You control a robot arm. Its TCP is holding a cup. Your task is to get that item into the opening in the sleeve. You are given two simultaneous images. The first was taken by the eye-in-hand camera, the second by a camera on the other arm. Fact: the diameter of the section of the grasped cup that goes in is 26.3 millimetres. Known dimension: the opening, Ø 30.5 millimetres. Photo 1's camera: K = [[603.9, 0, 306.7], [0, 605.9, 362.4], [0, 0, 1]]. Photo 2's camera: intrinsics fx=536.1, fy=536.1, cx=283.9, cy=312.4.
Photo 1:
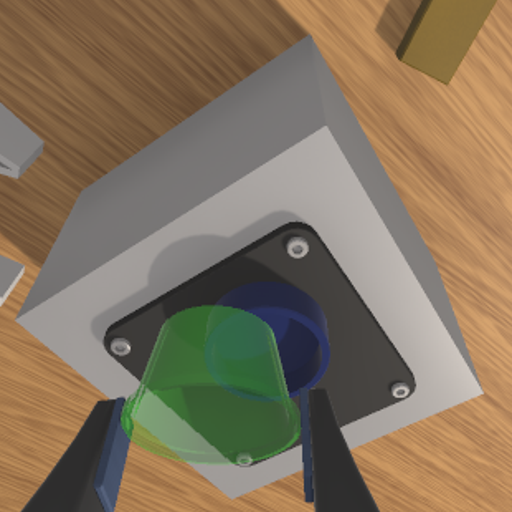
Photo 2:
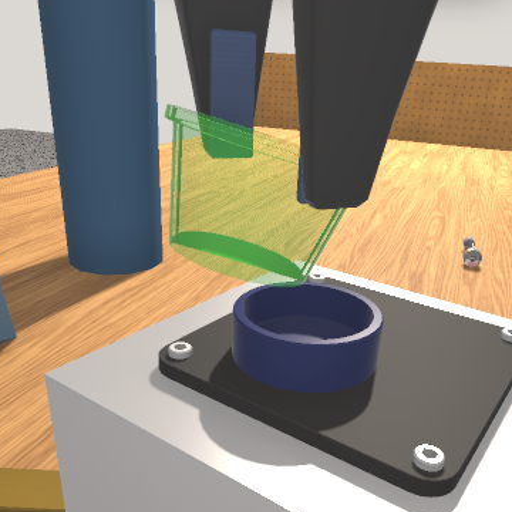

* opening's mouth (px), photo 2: (308, 309)

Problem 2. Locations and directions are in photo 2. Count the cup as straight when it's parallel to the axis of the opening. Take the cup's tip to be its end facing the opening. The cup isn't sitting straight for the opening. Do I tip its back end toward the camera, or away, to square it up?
Toward

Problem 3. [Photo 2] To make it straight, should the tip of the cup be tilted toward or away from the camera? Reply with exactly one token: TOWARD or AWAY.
AWAY
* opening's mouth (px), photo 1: (267, 358)
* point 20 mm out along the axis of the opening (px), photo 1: (266, 410)
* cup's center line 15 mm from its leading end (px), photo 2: (261, 180)
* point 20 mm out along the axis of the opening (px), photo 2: (315, 225)
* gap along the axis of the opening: 18 mm
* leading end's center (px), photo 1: (218, 341)
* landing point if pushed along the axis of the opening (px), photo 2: (236, 342)
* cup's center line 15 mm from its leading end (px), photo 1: (214, 397)

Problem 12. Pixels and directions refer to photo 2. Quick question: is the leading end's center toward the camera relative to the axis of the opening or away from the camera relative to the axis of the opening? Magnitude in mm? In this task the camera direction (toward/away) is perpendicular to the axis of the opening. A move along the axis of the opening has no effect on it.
18 mm toward

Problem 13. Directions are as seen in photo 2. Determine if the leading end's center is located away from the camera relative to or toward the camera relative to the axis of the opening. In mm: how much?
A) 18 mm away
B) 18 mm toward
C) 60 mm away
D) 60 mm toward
B

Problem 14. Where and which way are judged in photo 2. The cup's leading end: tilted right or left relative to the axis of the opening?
left
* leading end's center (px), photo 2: (238, 258)
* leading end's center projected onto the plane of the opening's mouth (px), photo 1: (222, 295)

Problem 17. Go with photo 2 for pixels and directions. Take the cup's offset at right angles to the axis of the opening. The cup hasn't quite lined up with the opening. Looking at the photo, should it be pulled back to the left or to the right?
It should be pulled back to the right.

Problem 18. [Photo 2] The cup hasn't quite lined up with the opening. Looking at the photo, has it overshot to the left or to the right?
It has overshot to the left.
